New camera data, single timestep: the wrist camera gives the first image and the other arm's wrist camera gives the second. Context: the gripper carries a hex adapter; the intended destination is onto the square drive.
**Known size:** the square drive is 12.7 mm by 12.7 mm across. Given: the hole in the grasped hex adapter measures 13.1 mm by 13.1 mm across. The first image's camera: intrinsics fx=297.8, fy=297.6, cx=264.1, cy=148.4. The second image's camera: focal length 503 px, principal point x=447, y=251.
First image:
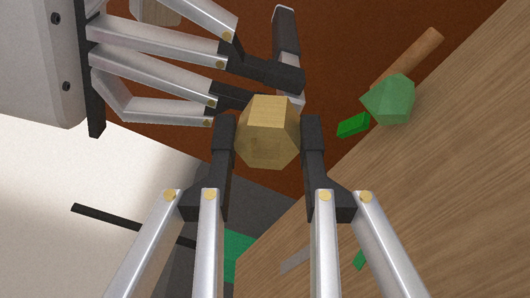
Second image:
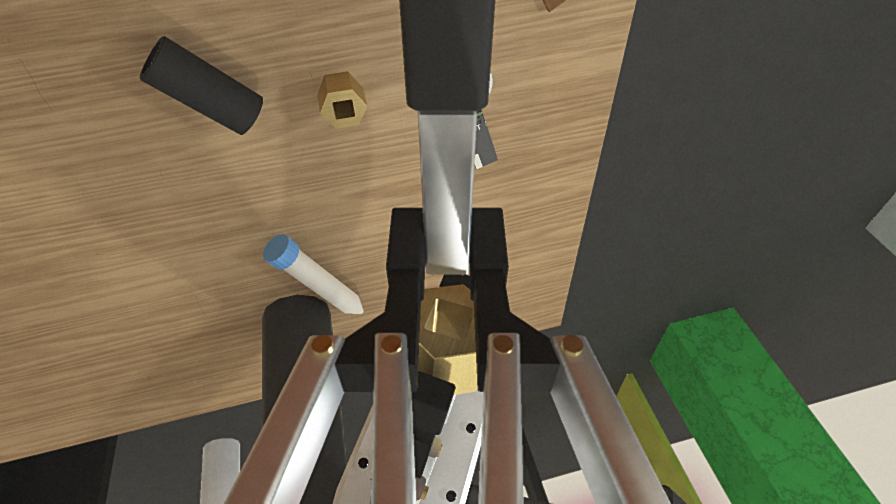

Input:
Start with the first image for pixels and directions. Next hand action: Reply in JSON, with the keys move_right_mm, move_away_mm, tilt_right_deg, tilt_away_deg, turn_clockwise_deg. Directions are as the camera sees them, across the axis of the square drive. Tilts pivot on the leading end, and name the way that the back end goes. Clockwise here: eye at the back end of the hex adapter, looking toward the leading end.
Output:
{"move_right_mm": 11.0, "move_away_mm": 5.4, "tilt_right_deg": 6, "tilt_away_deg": -2, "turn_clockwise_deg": 18}
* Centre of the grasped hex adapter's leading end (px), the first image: x=270, y=117
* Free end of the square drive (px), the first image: x=291, y=109
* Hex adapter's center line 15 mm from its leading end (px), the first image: x=267, y=137
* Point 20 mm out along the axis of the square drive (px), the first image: x=293, y=133
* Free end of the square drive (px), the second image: x=447, y=261
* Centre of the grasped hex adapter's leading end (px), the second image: x=450, y=318
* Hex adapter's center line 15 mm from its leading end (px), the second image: x=446, y=346
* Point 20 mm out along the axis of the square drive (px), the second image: x=447, y=299
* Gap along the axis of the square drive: 12.9 mm
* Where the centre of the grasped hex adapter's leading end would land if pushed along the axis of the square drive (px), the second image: x=450, y=294
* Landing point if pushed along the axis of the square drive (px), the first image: x=270, y=102
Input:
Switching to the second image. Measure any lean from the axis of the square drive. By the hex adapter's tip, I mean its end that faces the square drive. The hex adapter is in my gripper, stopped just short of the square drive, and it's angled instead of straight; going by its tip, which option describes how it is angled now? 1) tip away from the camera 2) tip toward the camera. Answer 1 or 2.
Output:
1
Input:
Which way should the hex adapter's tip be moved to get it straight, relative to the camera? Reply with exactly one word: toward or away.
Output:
toward
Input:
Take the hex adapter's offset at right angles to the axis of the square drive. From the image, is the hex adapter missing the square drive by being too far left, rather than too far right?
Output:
No
